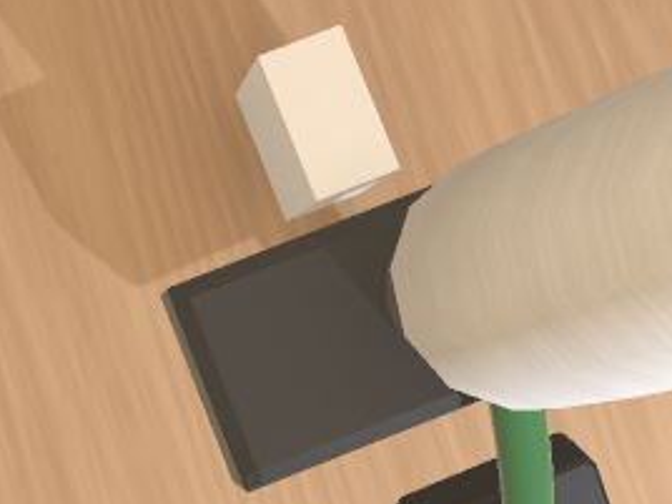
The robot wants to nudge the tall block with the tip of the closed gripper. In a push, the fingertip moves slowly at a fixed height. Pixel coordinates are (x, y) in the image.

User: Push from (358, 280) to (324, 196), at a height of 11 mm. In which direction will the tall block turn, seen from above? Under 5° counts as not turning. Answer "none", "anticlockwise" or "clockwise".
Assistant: none

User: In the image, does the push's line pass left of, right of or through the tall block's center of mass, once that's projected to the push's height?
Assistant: Through it

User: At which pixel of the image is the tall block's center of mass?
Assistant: (311, 129)

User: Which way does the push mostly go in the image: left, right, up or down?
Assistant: up
